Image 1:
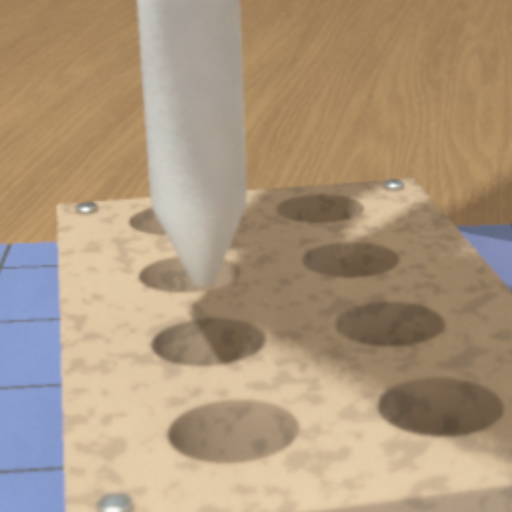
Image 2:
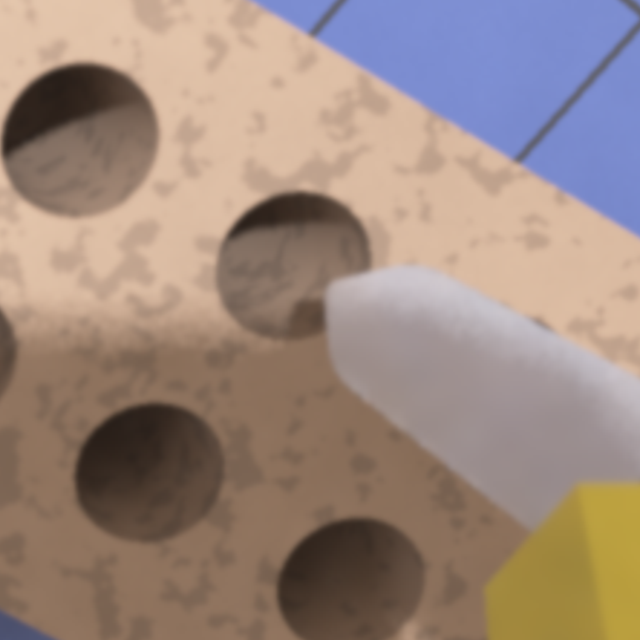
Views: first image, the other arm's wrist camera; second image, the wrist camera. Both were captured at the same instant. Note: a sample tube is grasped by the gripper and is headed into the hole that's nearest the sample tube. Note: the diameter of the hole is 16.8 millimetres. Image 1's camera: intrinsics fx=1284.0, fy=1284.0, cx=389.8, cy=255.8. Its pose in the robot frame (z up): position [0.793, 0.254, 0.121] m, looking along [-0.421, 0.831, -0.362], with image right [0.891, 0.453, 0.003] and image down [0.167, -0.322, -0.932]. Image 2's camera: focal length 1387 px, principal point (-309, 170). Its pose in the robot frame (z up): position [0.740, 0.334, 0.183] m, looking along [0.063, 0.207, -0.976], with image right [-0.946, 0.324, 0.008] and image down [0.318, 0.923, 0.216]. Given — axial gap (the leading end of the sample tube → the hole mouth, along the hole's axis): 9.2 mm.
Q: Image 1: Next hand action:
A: It's lined up and straight, so push it straight in.
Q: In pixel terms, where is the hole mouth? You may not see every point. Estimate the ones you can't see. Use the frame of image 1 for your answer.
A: (208, 341)
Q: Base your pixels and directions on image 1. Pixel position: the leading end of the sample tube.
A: (203, 281)
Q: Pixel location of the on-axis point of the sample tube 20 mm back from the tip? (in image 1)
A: (196, 148)
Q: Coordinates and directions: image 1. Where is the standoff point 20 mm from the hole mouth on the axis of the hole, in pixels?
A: (202, 213)
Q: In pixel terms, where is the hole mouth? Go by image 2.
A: (293, 266)
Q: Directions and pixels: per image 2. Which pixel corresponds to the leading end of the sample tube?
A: (341, 295)
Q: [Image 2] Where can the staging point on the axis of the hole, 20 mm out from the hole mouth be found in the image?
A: (386, 327)
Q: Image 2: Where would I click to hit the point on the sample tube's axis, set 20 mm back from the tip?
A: (447, 364)
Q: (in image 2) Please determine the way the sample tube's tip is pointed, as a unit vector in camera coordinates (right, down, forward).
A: [0.00, -0.21, 0.98]
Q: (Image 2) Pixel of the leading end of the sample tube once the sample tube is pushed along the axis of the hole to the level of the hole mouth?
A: (301, 269)
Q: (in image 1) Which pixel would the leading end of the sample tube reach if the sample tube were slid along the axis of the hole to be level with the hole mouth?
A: (206, 339)
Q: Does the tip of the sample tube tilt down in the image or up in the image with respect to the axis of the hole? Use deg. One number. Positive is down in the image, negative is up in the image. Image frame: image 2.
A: 0
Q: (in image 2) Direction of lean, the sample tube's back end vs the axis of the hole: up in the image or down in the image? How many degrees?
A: 0 deg
